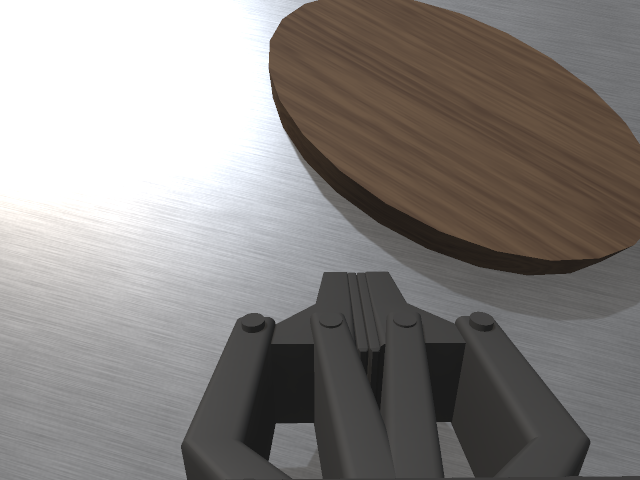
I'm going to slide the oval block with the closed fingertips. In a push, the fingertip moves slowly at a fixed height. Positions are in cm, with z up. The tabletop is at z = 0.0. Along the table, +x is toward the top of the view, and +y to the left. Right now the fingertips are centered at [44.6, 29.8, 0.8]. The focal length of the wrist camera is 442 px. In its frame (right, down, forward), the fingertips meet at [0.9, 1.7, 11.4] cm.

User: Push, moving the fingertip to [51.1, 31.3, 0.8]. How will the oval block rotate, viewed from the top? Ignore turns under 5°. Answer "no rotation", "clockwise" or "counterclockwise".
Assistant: clockwise

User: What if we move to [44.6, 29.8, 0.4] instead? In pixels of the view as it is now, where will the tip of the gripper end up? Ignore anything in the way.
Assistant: [353, 310]

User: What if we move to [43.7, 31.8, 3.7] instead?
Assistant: [264, 317]

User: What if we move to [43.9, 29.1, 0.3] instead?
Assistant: [381, 335]
